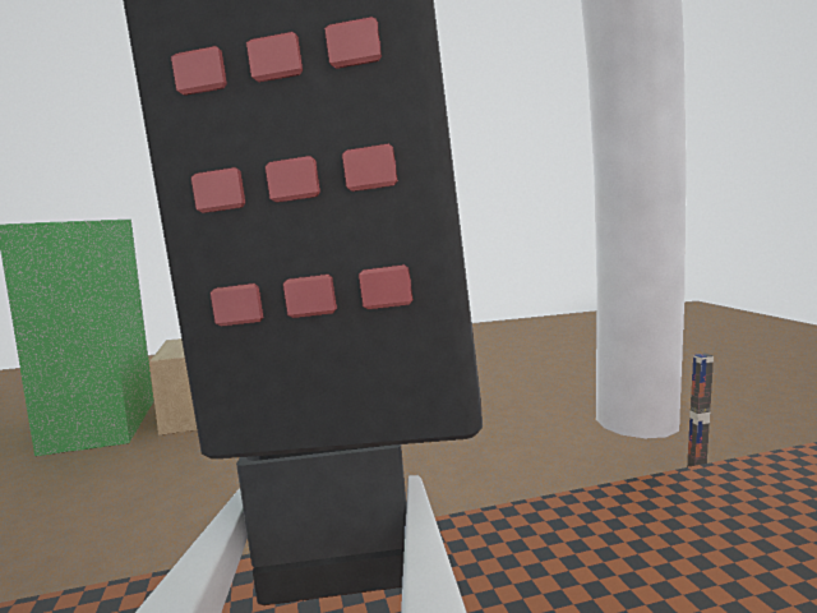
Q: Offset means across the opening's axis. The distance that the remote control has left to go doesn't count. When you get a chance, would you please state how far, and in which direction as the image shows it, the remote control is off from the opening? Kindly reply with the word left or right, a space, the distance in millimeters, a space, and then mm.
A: right 4 mm

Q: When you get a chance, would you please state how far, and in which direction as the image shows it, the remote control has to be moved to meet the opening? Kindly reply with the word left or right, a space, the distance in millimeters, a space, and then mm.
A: left 4 mm

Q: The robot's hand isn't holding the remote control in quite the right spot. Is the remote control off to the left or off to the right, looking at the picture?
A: It's off to the right.

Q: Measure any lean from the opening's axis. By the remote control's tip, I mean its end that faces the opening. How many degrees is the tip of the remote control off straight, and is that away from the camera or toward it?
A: 5°, toward the camera

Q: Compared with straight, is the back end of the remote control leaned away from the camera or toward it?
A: Away from the camera

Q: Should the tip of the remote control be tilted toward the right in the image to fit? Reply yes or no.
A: no

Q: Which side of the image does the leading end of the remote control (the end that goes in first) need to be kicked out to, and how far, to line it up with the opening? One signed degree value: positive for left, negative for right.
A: 2°

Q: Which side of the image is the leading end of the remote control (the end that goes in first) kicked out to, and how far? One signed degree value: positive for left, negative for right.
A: -2°

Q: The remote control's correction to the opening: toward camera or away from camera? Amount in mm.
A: Away from camera, 59 mm.

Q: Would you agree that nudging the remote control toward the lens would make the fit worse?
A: Yes

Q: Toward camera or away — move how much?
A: 59 mm away from the camera.

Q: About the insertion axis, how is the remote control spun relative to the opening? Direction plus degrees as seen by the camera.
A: CW 11°
